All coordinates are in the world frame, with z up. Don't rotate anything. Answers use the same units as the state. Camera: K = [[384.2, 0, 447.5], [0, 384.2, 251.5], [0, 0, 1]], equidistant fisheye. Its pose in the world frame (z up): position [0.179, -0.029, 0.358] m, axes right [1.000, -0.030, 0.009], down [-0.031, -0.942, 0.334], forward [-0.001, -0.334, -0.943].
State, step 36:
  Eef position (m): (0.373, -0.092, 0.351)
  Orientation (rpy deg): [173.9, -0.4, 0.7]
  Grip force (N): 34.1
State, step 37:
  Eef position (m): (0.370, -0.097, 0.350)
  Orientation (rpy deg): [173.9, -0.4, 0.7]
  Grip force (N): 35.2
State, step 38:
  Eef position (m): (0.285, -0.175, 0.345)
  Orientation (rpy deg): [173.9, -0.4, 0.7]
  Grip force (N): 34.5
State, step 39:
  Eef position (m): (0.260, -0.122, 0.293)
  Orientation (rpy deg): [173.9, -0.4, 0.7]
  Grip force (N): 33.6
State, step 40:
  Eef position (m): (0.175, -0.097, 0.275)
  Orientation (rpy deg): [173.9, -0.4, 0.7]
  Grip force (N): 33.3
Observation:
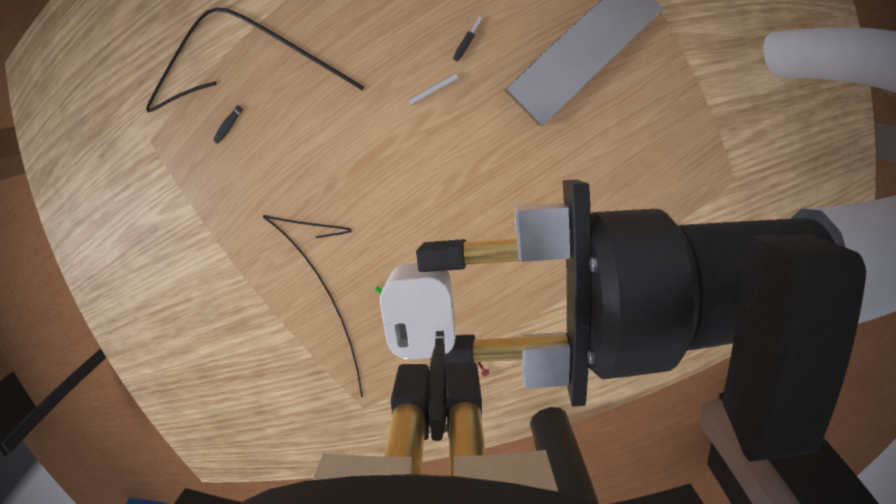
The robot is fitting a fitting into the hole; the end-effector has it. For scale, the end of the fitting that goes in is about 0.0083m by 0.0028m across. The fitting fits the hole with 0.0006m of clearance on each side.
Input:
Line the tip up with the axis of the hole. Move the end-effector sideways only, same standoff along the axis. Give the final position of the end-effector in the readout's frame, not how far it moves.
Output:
(0.161, -0.098, 0.275)

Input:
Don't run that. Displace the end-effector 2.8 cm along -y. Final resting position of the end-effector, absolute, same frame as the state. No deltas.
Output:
(0.175, -0.125, 0.275)
